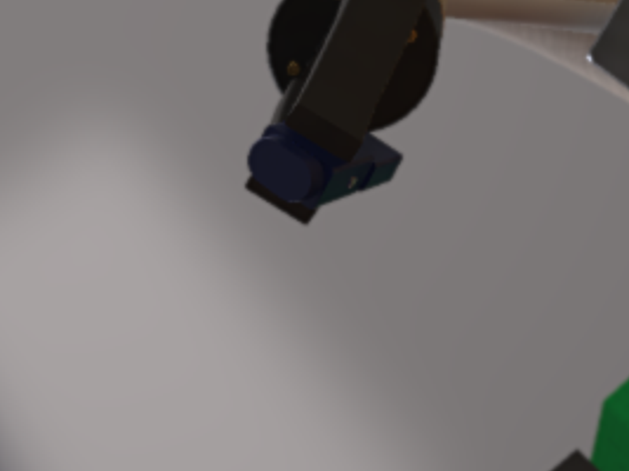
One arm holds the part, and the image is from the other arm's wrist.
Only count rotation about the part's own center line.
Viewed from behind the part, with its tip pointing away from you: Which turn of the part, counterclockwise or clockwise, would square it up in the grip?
counterclockwise
